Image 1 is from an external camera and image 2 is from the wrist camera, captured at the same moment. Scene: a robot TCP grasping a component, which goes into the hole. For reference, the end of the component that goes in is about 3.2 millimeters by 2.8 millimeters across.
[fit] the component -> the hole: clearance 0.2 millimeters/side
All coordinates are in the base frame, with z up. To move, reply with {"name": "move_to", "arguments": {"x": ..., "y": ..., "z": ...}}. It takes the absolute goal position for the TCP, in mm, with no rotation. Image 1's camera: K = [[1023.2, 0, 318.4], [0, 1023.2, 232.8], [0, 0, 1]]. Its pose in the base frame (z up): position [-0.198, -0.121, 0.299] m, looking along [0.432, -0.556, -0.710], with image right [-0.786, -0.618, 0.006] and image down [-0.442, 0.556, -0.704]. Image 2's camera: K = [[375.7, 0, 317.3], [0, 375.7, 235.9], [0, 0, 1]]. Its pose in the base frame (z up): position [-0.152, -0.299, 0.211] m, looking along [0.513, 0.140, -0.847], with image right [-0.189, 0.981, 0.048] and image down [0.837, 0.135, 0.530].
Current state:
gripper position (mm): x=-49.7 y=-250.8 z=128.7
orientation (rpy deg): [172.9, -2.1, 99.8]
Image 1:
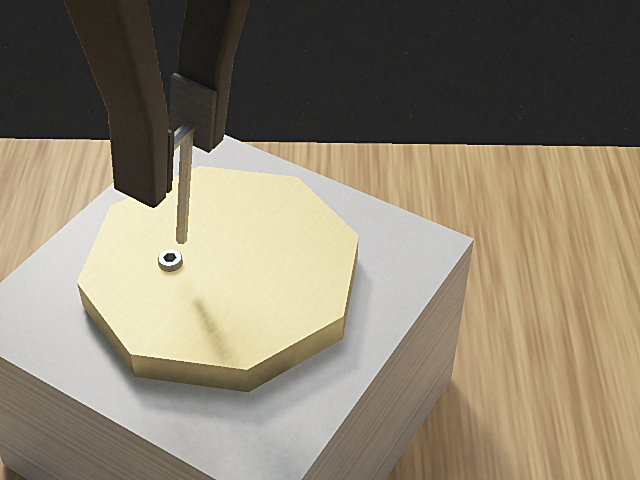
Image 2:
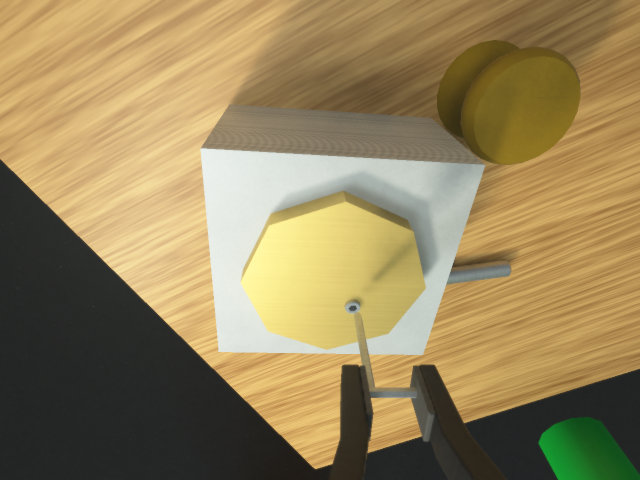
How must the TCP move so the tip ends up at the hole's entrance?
{"name": "move_to", "arguments": {"x": -44.5, "y": -250.2, "z": 119.0}}
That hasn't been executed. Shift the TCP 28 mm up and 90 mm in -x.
{"name": "move_to", "arguments": {"x": -139.7, "y": -250.8, "z": 156.7}}
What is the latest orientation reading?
[172.9, -2.1, 99.8]
